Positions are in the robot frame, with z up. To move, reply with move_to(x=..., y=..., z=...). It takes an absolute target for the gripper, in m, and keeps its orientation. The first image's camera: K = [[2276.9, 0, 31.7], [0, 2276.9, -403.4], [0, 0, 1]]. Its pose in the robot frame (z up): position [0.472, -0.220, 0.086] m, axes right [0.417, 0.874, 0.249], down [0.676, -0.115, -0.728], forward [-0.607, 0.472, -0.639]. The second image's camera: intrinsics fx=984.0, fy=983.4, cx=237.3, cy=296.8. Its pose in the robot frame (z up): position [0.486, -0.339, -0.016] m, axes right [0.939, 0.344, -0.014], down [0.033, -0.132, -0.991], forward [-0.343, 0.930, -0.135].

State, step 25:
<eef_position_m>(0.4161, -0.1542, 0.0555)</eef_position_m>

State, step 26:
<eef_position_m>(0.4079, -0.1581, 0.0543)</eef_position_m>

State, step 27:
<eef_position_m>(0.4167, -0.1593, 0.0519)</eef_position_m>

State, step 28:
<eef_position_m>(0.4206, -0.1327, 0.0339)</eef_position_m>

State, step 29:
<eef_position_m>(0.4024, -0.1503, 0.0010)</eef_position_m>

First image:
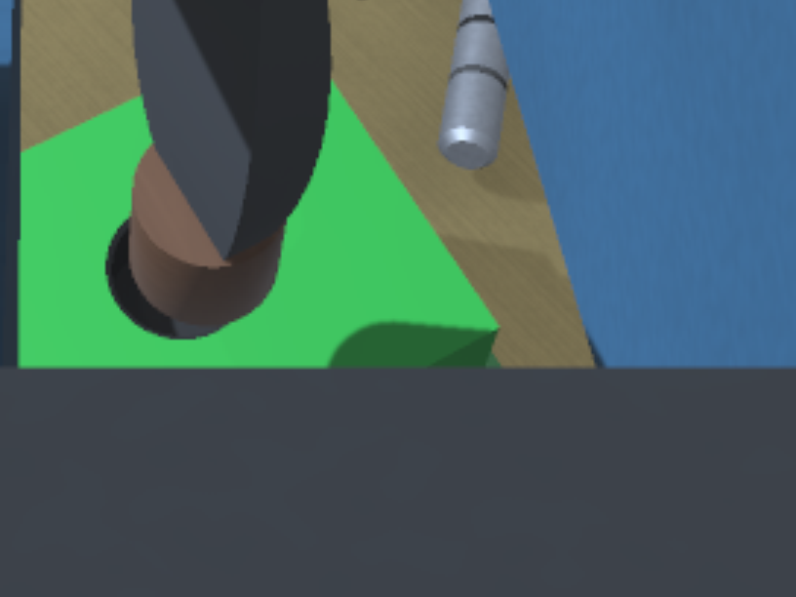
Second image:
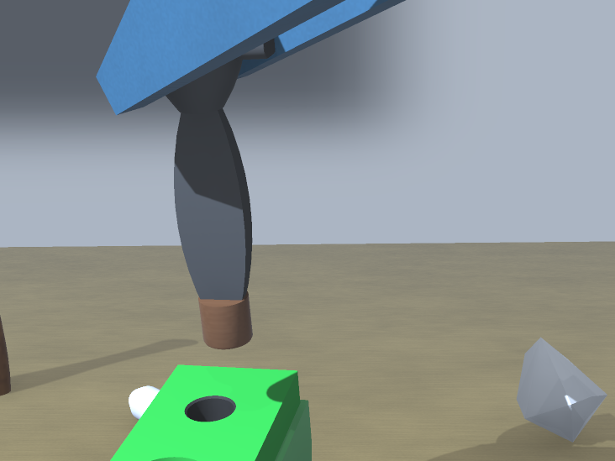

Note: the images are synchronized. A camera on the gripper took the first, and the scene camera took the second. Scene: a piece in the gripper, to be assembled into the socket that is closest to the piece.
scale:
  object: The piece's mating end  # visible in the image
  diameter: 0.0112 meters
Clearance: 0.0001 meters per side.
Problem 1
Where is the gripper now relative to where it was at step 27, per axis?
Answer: (-0.0143, 0.0090, -0.0509)

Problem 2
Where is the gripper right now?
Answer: (0.4024, -0.1503, 0.0010)
